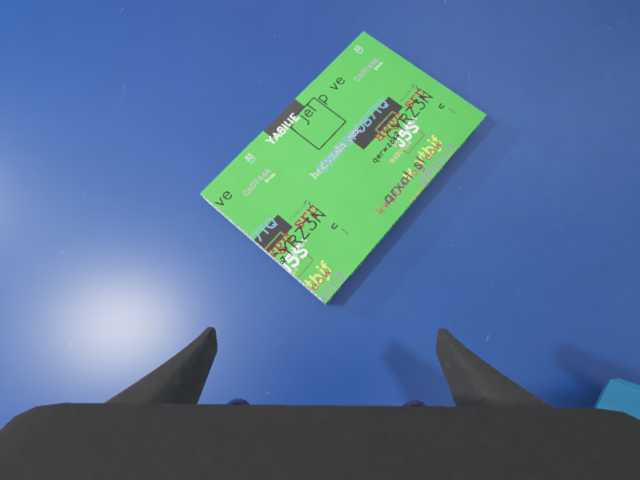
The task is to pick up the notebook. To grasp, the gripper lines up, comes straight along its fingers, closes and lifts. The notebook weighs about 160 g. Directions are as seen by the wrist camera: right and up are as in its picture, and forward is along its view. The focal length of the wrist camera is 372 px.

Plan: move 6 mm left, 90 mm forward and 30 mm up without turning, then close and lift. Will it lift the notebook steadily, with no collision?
No.
